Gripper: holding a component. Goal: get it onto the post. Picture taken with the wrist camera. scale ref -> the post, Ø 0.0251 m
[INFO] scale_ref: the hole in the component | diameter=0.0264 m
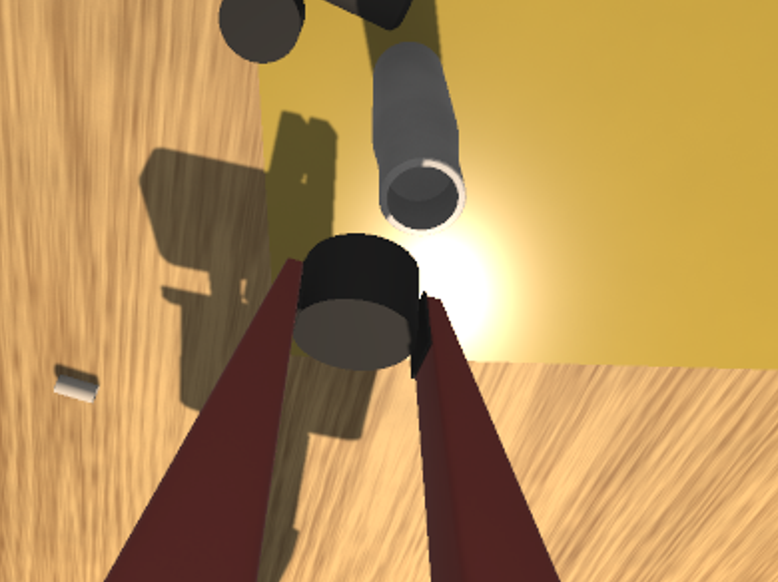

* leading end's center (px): [362, 272]
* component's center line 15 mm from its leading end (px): [356, 317]
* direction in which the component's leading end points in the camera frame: [0.10, -0.76, 0.65]
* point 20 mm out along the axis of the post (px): [426, 234]
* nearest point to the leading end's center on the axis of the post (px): [427, 238]
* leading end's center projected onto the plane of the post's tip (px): [363, 230]
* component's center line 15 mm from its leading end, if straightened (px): [360, 305]
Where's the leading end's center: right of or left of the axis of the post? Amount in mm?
left, 17.4 mm
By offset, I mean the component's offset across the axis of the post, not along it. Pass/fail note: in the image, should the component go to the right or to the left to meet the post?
To the right
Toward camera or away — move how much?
9.6 mm toward the camera.
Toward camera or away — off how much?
9.6 mm away from the camera.
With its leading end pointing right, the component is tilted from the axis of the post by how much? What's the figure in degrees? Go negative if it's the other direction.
+5
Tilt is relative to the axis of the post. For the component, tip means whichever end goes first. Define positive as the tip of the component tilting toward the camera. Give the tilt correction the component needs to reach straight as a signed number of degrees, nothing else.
-16
